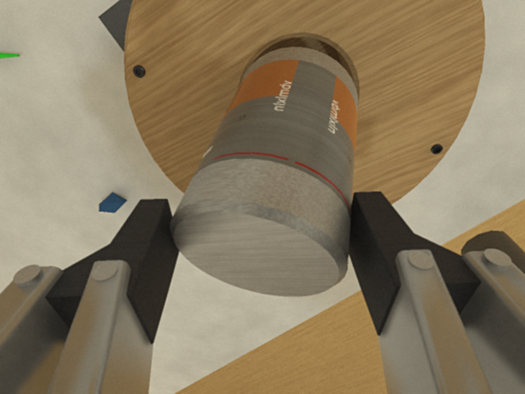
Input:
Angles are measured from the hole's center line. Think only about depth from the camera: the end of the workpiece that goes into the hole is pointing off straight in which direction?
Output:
Toward the camera
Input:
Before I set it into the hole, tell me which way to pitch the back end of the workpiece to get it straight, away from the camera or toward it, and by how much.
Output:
Toward the camera by 13°
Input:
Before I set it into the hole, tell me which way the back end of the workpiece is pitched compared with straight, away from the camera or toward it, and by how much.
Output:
Away from the camera by 13°
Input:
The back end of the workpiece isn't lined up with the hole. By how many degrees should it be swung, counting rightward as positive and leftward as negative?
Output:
+14°
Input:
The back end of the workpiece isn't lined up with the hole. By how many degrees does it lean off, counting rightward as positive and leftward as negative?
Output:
-14°
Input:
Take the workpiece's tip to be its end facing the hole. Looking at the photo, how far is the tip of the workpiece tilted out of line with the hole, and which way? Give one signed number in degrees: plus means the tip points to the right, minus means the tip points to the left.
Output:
14°
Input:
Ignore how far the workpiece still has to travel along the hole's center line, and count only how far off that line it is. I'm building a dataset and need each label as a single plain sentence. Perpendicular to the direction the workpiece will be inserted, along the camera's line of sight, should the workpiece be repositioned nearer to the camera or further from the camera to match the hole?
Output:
It should be repositioned further from the camera.
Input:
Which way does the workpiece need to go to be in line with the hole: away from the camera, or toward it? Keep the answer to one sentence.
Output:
It needs to go away from the camera.
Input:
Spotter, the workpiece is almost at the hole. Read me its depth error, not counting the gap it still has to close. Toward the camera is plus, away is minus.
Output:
+1.9 mm
